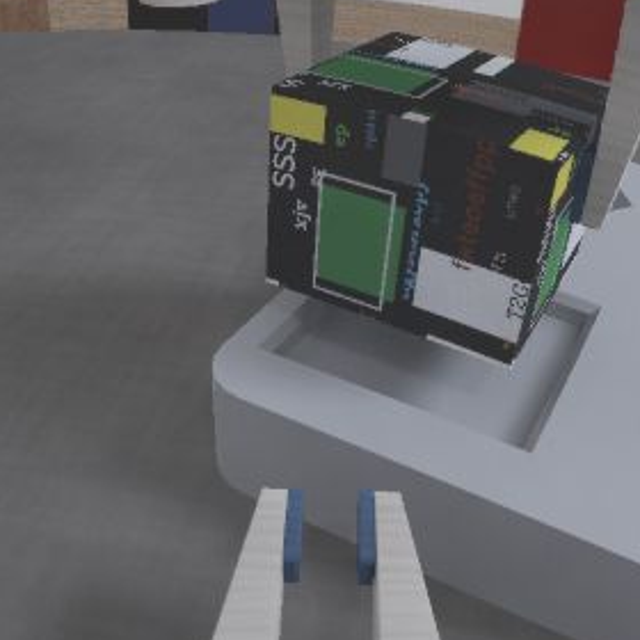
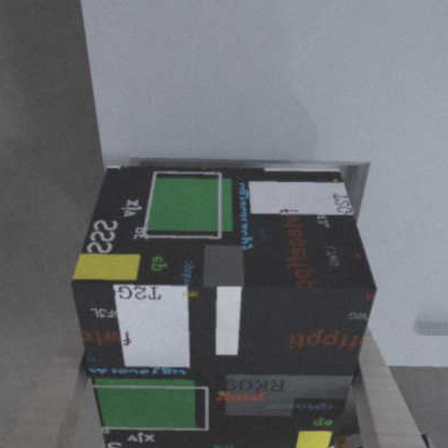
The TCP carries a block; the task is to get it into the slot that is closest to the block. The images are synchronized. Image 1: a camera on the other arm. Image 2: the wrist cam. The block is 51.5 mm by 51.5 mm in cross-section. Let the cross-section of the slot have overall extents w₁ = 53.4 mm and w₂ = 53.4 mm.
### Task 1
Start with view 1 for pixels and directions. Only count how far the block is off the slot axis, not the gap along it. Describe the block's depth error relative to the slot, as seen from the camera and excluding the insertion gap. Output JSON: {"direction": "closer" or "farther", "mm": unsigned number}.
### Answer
{"direction": "farther", "mm": 7.3}

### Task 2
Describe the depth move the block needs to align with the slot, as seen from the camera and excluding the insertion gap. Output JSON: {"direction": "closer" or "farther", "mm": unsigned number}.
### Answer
{"direction": "closer", "mm": 7.3}

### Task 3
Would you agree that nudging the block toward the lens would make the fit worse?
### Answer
No

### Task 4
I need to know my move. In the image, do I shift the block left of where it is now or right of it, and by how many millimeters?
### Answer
Right of it, 4.3 mm

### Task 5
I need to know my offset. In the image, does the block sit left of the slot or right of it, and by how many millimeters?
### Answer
Left of it, 4.3 mm

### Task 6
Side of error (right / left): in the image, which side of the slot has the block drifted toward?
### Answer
Left
